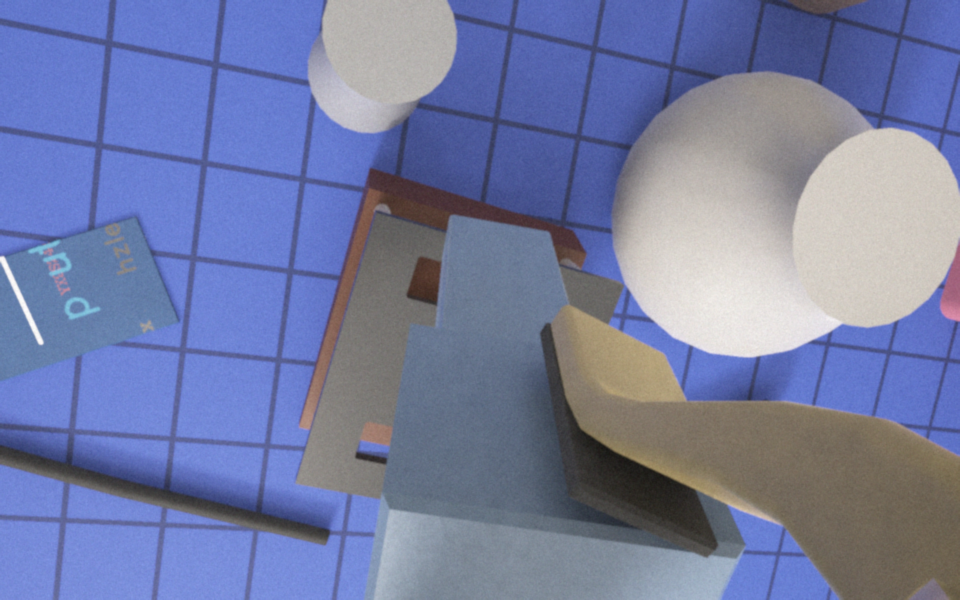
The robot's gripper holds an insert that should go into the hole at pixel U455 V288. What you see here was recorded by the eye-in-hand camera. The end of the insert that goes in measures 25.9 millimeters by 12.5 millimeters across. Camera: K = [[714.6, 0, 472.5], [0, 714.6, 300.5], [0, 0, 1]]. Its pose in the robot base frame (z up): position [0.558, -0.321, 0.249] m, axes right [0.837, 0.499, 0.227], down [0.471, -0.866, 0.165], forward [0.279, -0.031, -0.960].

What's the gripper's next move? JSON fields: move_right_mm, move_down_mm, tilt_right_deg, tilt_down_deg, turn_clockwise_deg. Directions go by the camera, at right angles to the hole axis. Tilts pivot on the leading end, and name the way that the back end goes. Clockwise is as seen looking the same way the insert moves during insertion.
{"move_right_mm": -7.7, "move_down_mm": 16.8, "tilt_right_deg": 10, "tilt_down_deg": -7, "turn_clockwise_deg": 9}

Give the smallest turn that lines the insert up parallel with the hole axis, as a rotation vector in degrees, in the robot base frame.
[-12, 5, 1]

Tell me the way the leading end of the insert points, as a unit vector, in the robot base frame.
[0.05, 0.35, -0.94]

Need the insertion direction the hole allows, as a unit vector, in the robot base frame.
[-0.04, 0.15, -0.99]

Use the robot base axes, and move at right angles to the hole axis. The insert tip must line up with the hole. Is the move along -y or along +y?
-y

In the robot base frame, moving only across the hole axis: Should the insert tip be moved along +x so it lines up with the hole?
Yes

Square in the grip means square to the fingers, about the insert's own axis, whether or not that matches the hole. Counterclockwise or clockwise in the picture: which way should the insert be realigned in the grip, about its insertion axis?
clockwise
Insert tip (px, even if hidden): [495, 244]
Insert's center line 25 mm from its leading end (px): [498, 285]
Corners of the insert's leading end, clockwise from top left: [453, 217], [546, 233], [536, 271], [446, 255]
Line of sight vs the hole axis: 20°
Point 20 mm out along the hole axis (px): [467, 311]
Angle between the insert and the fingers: 0°
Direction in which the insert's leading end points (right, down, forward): [0.00, -0.44, 0.90]
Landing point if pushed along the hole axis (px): [482, 229]
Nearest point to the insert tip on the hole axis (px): [466, 308]
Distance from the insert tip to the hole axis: 18.5 mm
